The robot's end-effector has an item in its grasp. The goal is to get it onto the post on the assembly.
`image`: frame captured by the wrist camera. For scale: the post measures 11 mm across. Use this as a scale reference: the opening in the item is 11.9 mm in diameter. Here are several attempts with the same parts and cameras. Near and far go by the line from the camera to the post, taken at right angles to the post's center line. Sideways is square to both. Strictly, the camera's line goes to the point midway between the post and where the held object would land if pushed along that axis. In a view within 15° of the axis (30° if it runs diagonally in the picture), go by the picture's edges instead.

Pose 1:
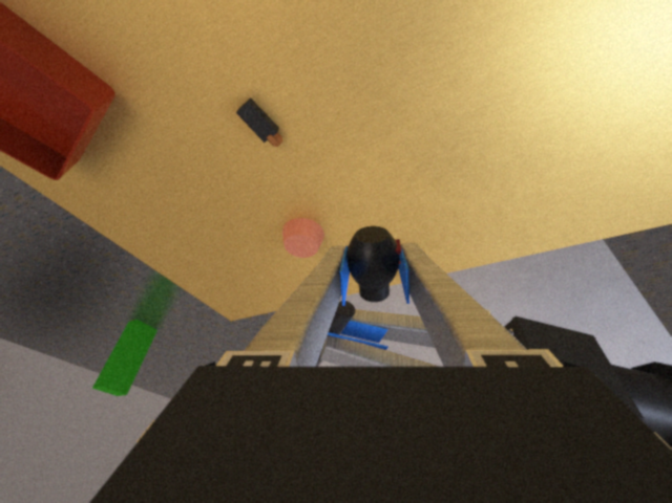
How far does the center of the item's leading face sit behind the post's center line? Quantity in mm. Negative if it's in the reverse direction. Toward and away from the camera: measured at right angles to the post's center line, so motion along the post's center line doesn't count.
8
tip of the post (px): (346, 308)

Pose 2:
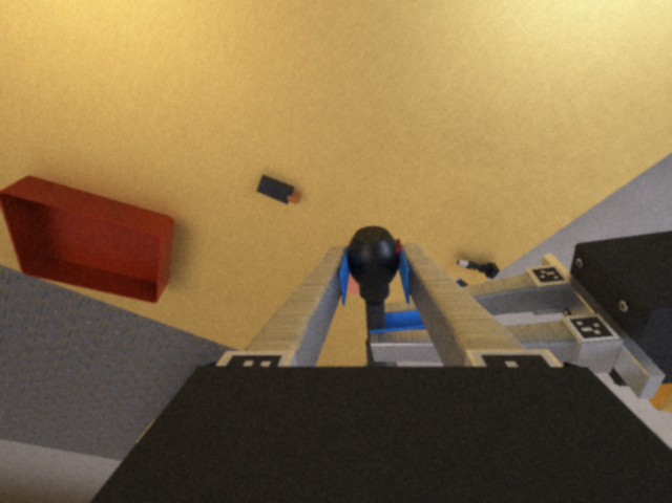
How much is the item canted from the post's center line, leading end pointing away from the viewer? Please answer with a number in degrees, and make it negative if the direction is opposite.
0.0
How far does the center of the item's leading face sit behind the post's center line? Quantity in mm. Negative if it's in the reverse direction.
0
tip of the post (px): (374, 298)

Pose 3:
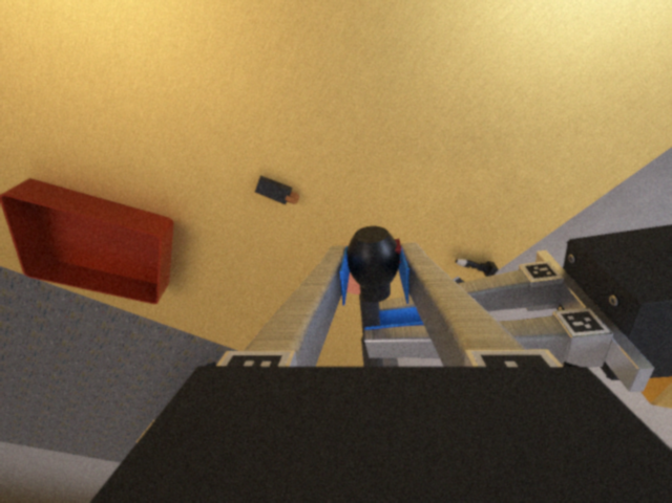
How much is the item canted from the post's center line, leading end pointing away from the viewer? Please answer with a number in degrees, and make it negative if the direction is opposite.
0.0
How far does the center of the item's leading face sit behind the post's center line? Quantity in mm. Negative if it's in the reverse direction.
-2
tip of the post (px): (368, 295)

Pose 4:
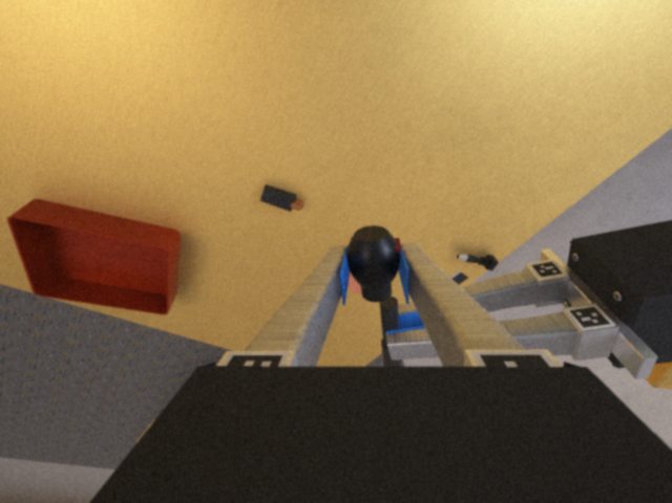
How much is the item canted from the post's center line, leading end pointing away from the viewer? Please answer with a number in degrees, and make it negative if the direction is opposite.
-2.4
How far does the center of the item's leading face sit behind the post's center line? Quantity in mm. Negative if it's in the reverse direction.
-9
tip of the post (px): (388, 302)

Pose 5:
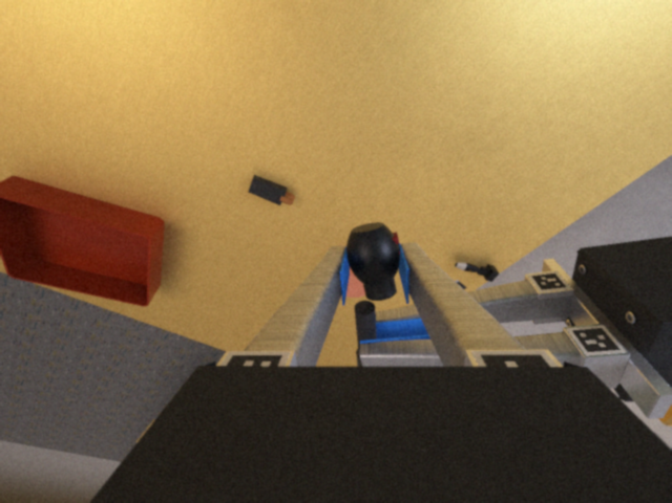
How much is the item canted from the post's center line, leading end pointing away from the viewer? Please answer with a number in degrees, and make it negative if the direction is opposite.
-15.6
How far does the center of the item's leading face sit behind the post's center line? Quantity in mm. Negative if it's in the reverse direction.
6
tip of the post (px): (364, 307)

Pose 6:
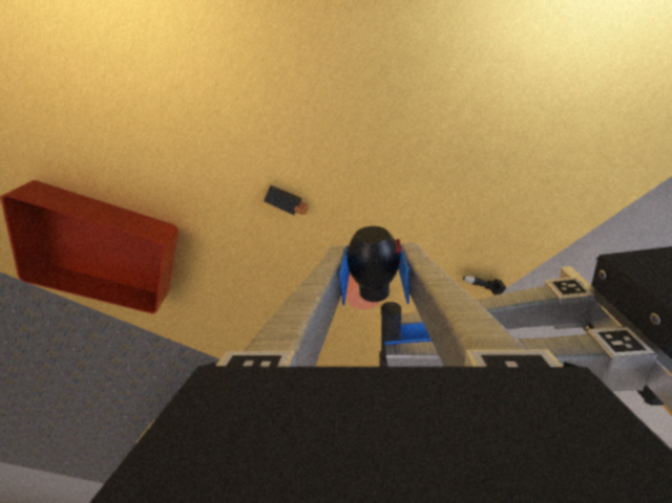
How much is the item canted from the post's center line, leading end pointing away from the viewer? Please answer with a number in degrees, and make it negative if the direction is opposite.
3.4
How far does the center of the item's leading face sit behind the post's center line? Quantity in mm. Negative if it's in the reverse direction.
6
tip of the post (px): (391, 308)

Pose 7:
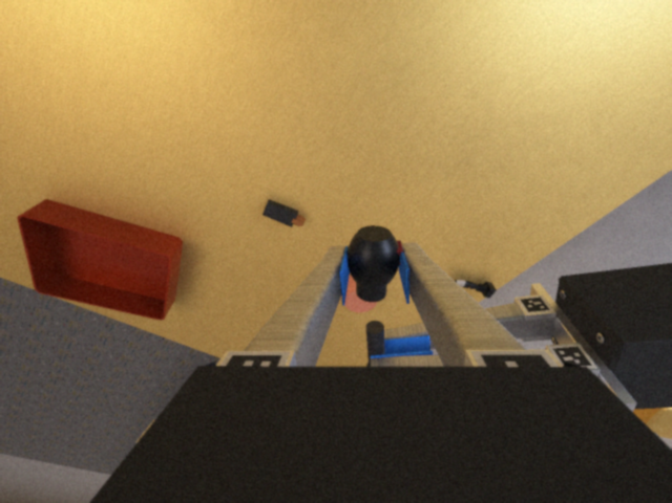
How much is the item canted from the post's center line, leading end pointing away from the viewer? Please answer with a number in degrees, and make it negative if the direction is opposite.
0.4
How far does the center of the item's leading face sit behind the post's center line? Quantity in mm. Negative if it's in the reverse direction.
-3
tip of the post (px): (374, 326)

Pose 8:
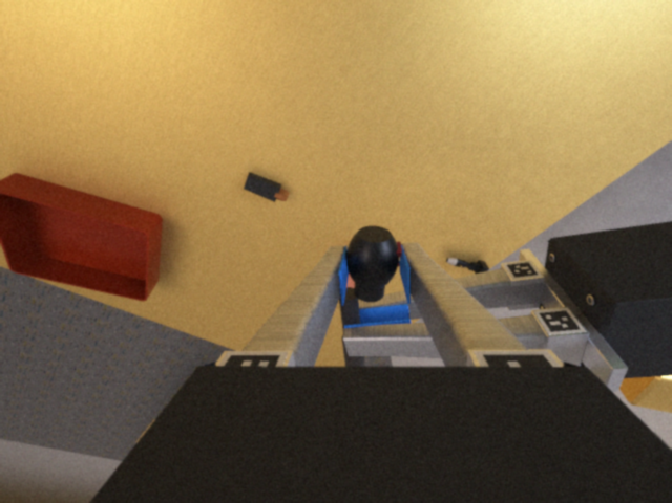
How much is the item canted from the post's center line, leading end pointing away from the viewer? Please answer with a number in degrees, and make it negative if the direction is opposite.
-0.2
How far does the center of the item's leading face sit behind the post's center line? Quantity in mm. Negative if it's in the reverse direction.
-1
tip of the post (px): (348, 293)
